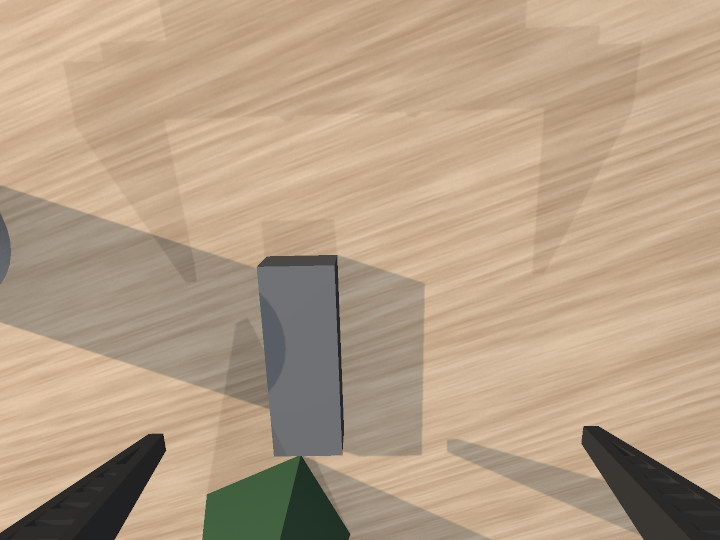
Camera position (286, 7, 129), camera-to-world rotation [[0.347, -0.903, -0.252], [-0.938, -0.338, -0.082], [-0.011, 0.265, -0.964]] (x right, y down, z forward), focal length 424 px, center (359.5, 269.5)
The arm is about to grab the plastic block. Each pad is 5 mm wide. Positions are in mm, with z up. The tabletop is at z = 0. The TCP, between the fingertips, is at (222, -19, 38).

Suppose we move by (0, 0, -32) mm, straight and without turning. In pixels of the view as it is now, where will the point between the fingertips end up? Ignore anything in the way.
(370, 374)

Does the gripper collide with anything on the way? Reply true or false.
false
